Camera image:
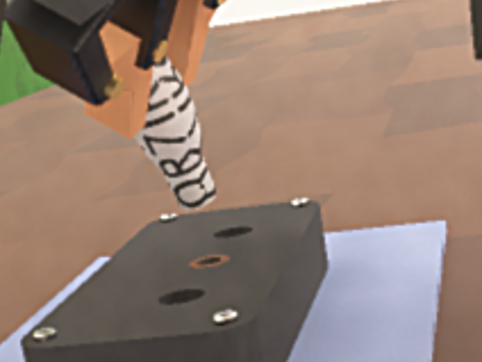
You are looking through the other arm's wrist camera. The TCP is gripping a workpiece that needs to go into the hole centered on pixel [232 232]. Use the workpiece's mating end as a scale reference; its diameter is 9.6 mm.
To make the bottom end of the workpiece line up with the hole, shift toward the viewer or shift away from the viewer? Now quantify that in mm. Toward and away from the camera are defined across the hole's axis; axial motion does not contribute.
Unclear from this view: probably between 2 mm toward and 9 mm away. A closer look or another angle would help.
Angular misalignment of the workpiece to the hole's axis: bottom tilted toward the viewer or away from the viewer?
away
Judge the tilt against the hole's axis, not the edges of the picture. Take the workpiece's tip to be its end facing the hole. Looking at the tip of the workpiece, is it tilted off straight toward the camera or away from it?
Away
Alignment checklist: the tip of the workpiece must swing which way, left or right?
left
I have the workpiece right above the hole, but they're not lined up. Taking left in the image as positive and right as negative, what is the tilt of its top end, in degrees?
12°
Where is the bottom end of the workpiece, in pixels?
x=198, y=199
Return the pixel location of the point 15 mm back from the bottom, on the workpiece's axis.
x=174, y=144
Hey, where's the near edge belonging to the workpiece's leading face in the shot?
x=200, y=207
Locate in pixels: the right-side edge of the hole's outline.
x=252, y=228
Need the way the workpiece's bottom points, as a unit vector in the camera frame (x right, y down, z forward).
[0.33, 0.81, 0.48]
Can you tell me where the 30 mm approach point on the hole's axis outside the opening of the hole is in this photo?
x=212, y=110
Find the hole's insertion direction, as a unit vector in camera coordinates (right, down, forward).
[0.15, 0.96, 0.24]
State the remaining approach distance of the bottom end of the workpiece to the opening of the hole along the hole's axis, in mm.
11 mm
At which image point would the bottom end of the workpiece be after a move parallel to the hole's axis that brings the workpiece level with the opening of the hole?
x=205, y=243
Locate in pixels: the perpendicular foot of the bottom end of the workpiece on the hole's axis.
x=225, y=188
